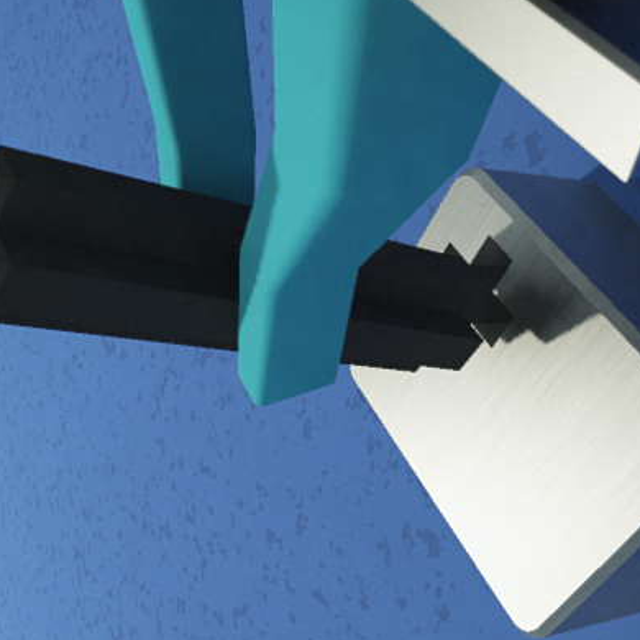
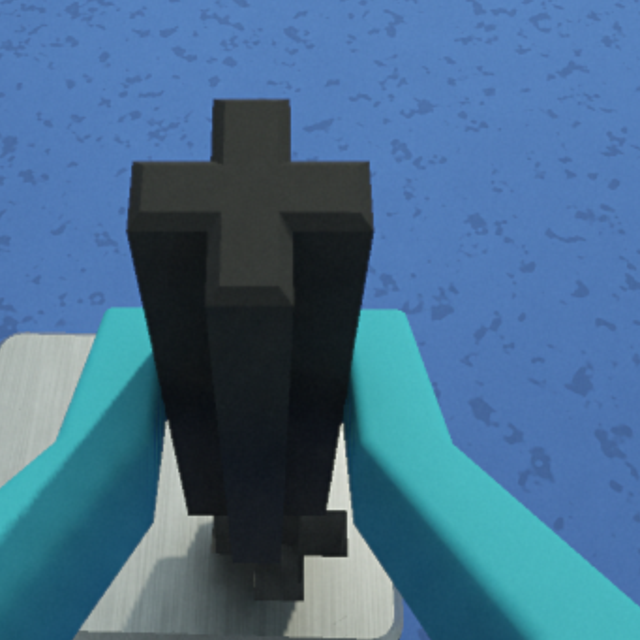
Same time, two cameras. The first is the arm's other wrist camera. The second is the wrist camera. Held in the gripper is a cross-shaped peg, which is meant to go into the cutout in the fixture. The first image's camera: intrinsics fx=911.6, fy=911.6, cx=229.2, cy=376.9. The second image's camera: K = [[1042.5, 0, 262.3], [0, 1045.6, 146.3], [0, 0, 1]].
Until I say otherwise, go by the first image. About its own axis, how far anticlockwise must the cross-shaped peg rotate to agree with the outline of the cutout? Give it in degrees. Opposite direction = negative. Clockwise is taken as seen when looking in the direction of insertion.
-1
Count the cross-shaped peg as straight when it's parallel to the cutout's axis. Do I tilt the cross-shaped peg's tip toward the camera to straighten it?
Yes.
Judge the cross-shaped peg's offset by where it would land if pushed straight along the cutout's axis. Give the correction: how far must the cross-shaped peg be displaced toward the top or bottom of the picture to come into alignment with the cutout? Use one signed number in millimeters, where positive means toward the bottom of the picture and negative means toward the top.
-4 mm
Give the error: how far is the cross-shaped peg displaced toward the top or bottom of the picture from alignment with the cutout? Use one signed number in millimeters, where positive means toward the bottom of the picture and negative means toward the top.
+4 mm
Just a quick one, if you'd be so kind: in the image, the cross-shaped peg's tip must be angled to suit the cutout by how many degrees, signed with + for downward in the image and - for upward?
-7°
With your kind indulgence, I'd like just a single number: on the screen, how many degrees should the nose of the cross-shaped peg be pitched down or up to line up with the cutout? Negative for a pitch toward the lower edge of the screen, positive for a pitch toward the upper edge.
+7°
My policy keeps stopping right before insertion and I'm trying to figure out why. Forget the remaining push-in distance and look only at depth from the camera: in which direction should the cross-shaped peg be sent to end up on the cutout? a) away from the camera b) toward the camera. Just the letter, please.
a
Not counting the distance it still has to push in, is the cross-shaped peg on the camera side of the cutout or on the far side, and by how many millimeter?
On the camera side, 1 mm.
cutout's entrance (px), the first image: [470, 293]
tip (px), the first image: [443, 317]
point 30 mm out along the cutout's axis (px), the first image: [341, 291]
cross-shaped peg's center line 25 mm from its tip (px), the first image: [344, 299]
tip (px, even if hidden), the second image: [257, 494]
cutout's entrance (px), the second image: [279, 531]
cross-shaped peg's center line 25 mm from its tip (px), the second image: [255, 439]
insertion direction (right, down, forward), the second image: [-0.01, 0.69, 0.72]
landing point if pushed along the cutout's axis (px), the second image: [256, 515]
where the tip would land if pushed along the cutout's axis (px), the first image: [474, 317]
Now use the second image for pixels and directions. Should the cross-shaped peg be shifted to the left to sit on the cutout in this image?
No
